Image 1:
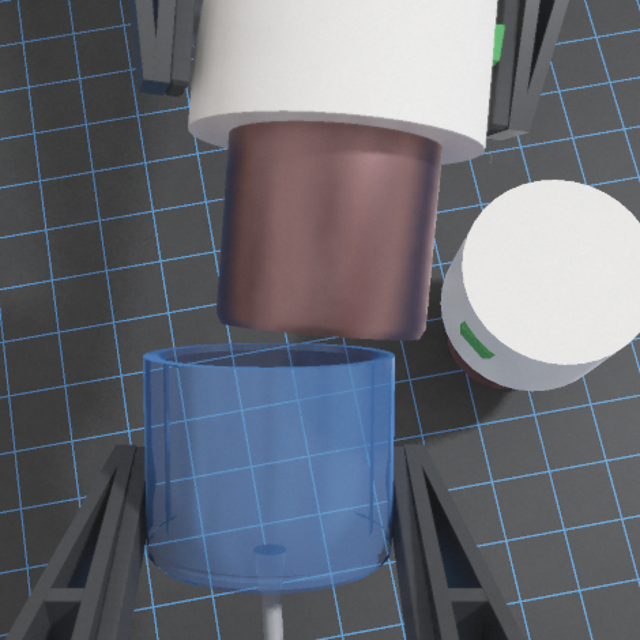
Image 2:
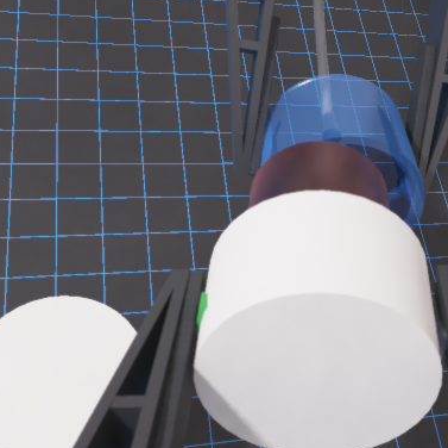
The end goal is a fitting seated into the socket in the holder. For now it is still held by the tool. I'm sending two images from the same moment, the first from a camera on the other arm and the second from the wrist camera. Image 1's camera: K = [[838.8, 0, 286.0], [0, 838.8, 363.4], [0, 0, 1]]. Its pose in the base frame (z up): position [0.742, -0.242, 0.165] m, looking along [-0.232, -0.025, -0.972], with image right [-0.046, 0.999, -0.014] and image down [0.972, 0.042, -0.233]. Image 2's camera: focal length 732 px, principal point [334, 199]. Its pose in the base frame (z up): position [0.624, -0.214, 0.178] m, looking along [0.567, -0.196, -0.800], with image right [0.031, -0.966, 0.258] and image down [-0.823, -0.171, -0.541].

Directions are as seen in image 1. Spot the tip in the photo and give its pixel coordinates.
[319, 330]

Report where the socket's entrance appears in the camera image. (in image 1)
[269, 354]

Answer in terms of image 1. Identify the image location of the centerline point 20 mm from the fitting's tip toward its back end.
[331, 180]

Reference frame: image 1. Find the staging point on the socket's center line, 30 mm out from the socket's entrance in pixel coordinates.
[268, 136]

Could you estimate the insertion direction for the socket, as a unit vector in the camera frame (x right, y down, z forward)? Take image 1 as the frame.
[0.00, 0.99, 0.12]

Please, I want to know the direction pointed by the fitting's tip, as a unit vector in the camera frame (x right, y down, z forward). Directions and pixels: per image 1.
[-0.08, 0.99, 0.09]

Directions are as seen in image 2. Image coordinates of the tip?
[319, 195]

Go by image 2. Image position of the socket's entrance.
[344, 206]

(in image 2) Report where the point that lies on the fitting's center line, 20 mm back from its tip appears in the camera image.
[318, 260]

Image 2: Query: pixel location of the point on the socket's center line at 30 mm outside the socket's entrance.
[361, 304]

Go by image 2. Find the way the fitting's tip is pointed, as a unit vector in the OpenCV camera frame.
[-0.01, -0.60, 0.80]

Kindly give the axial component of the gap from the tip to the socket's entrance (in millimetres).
3.7

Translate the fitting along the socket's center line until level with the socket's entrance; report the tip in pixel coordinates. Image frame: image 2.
[317, 185]

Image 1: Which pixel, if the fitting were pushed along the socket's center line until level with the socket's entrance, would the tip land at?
[319, 357]

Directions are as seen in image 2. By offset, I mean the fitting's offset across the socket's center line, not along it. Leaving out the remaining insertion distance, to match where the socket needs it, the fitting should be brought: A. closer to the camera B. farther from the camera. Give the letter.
B

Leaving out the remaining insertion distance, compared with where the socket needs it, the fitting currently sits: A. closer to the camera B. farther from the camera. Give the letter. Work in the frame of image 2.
A

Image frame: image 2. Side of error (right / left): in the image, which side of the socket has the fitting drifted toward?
Left

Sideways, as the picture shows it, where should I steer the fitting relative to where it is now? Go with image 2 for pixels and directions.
Further right

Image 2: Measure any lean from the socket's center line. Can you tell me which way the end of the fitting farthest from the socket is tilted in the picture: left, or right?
Left

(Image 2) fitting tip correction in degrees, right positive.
-5

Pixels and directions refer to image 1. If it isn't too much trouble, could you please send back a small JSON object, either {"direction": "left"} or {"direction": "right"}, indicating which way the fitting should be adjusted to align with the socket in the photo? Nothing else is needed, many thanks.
{"direction": "left"}

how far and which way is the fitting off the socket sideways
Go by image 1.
6.9 mm right
